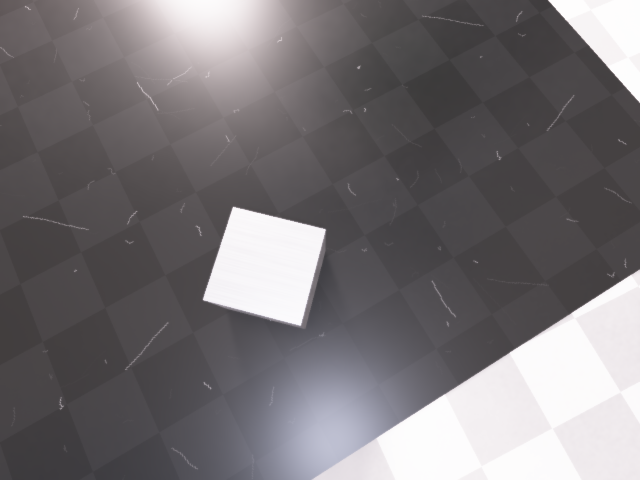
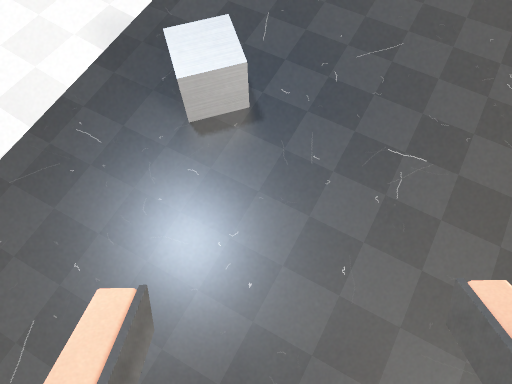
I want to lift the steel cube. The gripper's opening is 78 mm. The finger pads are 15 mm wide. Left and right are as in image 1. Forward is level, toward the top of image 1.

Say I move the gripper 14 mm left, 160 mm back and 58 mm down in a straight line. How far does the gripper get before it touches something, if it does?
About 154 mm
